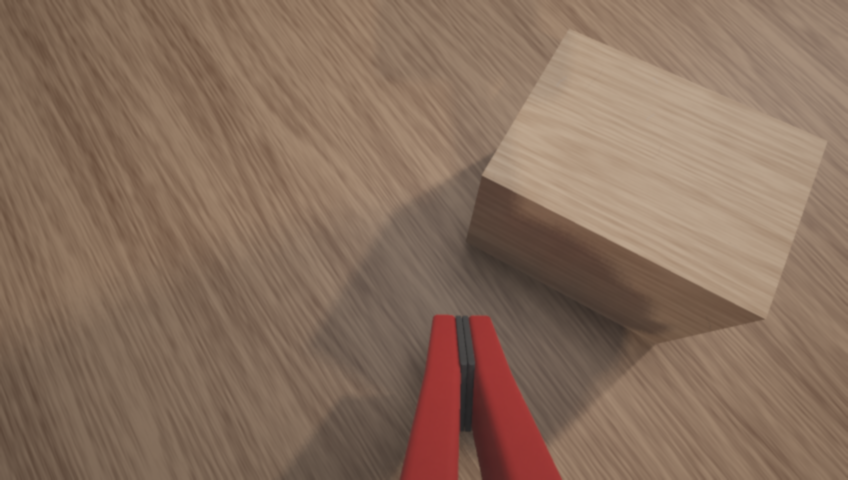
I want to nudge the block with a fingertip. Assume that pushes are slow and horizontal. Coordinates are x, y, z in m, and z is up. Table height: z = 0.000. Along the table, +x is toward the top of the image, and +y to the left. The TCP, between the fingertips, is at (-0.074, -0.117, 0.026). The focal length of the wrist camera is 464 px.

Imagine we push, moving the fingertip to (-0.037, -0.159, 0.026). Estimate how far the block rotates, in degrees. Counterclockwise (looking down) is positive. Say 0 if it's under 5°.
0

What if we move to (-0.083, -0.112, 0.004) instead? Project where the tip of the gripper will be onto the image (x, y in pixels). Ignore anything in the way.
(442, 377)

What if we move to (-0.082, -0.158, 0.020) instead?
(590, 373)

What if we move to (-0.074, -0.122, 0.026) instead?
(475, 345)

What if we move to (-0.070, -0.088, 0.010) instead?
(372, 337)

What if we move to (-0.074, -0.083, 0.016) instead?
(356, 349)

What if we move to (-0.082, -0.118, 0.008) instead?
(460, 374)
